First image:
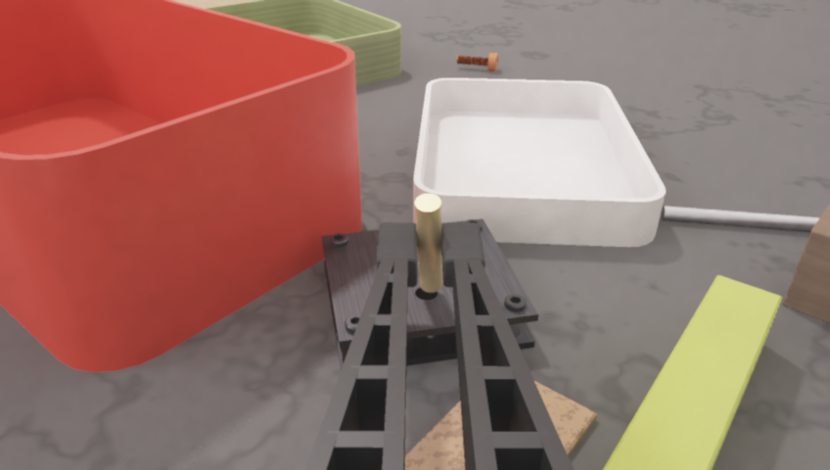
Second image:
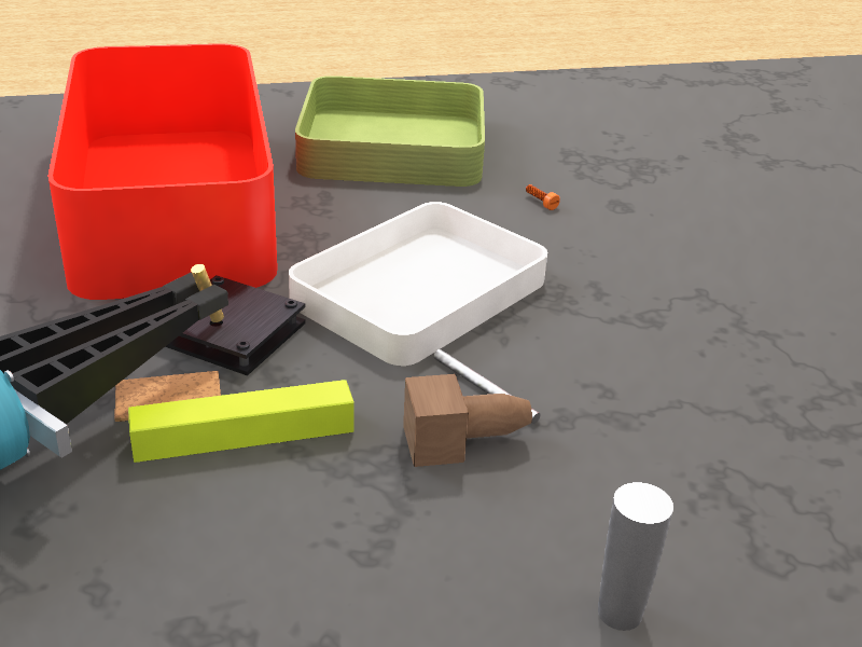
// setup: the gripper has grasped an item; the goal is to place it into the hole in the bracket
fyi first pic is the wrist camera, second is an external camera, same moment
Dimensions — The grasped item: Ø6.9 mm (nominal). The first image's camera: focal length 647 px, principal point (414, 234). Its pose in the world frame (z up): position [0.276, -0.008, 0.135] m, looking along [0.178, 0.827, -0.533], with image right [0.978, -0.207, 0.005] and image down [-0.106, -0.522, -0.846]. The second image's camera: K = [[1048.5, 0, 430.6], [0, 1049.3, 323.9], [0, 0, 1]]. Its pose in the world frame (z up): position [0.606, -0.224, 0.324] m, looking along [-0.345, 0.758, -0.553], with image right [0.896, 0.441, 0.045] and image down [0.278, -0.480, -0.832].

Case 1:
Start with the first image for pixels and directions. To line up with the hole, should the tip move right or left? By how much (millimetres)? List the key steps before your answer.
Tip at (431, 283), hole at (426, 293)
Gap along the axis ≈ 3.7 mm
Pushed straight in, it lands at (430, 293)
Its miss has a component of 4.6 px right
Scale that way ≈ 3.24 px/mm
Offset = 4.6 / 3.24 = 1.4 mm
Answer: 1.4 mm left
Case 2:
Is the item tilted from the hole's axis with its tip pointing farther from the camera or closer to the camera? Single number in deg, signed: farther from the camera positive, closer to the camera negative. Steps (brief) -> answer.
Tip at (431, 283)
30 mm back along its center line: (428, 214)
If it were straight, that would be at (433, 197)
The difference has a component of 13.7 px closer to the camera
At about 1.79 px/mm, that's 13.7 / 1.79 = 7.7 mm
Its rear end leans asin(7.7 / 30) = 15° that way, so its tip points farther from the camera
Answer: +15
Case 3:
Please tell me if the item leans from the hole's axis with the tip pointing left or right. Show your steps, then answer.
Tip at (431, 283)
30 mm back along its center line: (428, 214)
If it were straight, that would be at (433, 197)
The difference has a component of 4.4 px left
At about 3.62 px/mm, that's 4.4 / 3.62 = 1.2 mm
Its rear end leans asin(1.2 / 30) = 2° that way, so its tip points right
Answer: Right
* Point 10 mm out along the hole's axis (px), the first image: (426, 266)
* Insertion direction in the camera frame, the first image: [-0.01, 0.85, 0.53]
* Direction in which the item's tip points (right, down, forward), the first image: [0.04, 0.68, 0.73]
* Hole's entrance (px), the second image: (216, 322)
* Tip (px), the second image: (217, 317)
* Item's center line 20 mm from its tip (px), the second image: (206, 289)
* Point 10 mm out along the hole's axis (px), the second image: (214, 306)
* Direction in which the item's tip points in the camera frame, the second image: [0.15, 0.72, 0.68]
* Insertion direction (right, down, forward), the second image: [-0.04, 0.83, 0.55]
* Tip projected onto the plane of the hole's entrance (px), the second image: (218, 323)
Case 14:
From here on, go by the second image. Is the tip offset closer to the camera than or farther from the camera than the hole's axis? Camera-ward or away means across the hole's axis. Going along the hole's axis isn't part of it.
Closer
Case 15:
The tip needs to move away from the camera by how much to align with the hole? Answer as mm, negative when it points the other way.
+1.1
